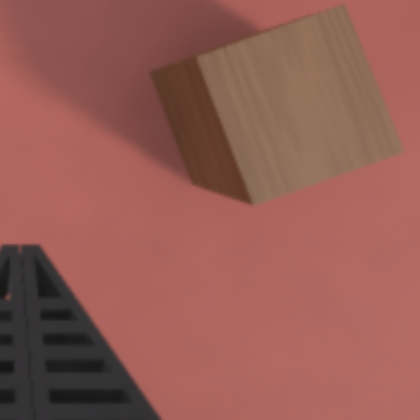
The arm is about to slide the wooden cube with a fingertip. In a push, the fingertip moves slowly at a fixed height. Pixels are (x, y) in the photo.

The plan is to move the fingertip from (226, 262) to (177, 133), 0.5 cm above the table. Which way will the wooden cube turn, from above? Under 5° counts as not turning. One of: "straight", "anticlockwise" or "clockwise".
clockwise

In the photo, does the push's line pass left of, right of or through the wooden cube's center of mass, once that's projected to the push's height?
Left of it

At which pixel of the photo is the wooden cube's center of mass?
(258, 105)
